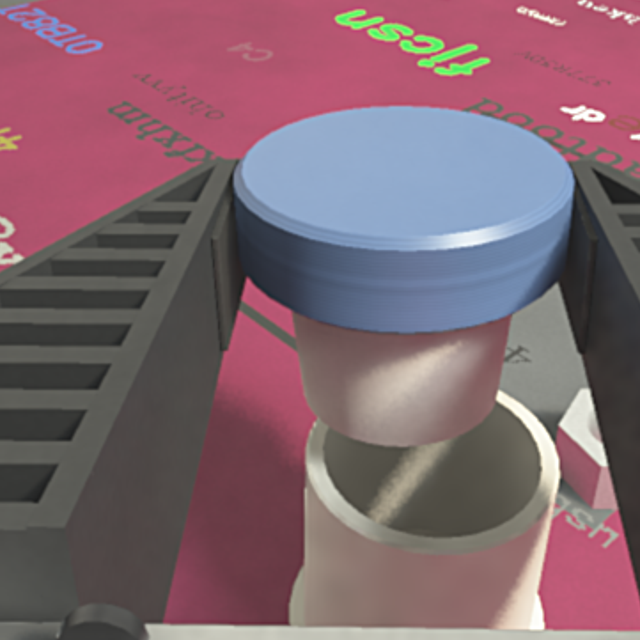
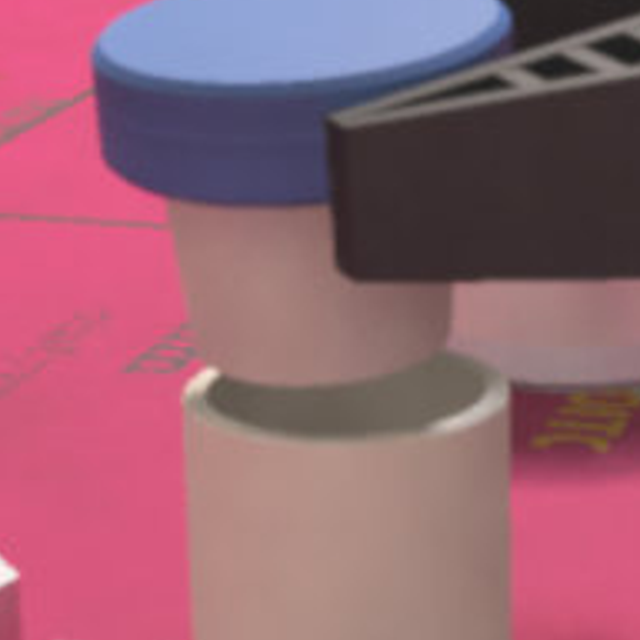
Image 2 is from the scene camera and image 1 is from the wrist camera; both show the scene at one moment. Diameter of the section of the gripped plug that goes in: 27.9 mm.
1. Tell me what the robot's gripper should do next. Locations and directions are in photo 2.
Swing the gripped plug's rear end 3° right and 4° to the far side, pivoting on its leading end. Move the gripped plug 2 mm right and 6 mm to the far side. Then push it straight in.
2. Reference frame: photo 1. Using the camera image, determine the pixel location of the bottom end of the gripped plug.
(400, 383)
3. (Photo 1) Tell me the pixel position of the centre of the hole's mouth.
(432, 451)
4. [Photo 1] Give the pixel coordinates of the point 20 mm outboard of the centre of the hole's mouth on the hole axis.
(444, 328)
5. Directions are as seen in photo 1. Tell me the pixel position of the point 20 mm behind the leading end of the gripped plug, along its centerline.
(402, 247)
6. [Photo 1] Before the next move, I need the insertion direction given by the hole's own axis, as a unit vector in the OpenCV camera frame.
[-0.04, 0.86, 0.52]
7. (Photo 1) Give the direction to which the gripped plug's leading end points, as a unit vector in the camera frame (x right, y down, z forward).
[0.00, 0.89, 0.45]
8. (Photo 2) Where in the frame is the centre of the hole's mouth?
(345, 388)
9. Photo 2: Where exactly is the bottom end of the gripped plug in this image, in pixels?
(322, 335)
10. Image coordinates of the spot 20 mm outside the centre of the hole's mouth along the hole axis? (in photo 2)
(340, 193)
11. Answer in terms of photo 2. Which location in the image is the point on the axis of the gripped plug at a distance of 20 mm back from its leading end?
(307, 138)
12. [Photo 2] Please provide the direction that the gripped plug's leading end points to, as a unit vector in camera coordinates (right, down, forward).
[0.09, 0.90, 0.43]
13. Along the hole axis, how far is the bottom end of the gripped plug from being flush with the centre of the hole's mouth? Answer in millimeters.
7 mm
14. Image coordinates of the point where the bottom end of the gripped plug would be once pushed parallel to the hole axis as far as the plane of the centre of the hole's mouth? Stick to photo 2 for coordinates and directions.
(324, 408)
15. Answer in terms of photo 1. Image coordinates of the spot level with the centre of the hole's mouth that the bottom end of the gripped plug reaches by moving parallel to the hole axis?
(397, 426)
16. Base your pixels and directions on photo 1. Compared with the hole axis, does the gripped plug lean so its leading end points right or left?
Right
